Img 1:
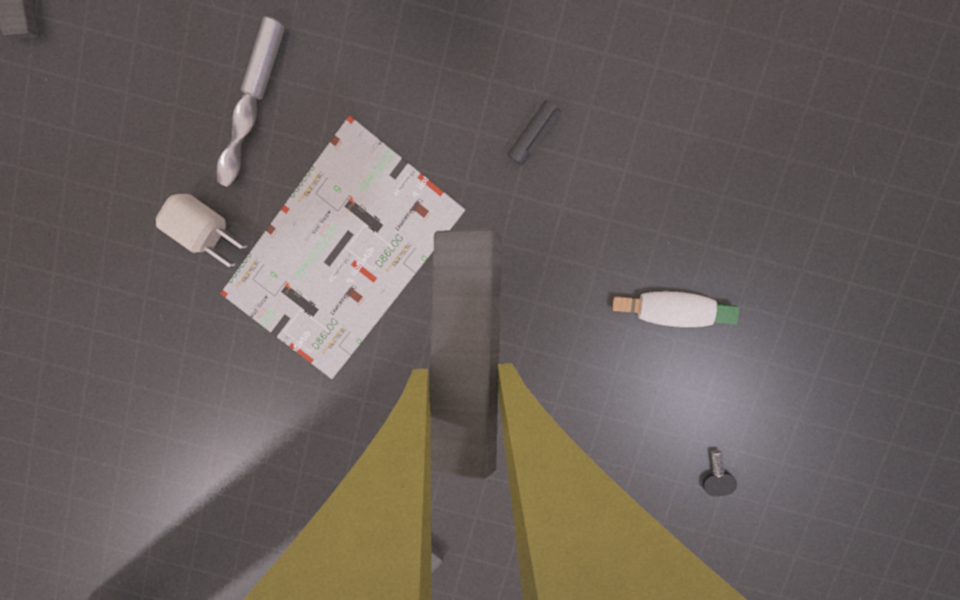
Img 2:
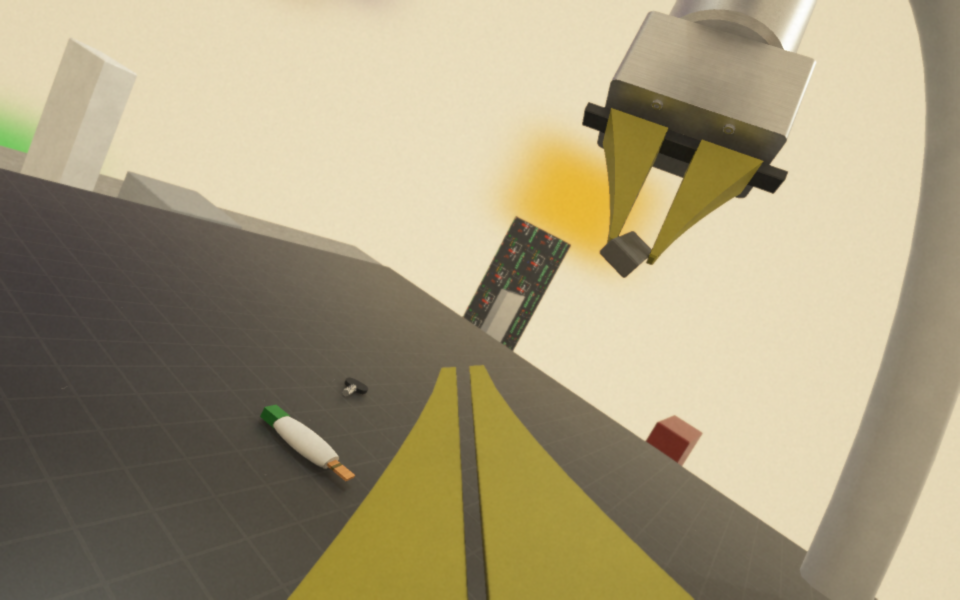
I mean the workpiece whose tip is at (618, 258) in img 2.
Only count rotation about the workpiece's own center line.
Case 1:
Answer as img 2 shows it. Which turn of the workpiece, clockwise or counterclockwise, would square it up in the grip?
counterclockwise
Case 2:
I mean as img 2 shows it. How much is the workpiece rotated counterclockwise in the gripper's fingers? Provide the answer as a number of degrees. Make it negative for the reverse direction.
-23
